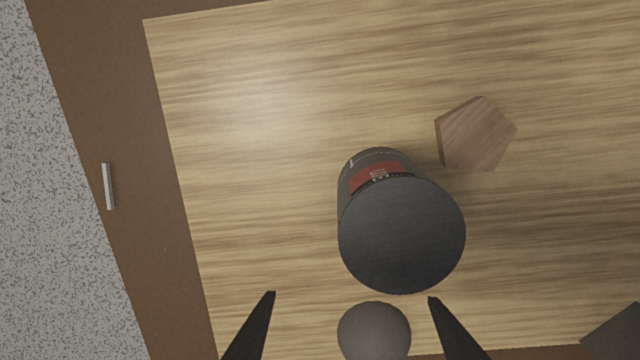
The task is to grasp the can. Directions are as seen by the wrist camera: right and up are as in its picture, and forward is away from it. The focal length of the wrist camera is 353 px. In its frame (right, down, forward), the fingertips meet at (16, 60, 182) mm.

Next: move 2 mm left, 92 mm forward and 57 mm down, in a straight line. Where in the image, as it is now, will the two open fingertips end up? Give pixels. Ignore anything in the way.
(287, 328) and (388, 332)

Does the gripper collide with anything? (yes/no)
no
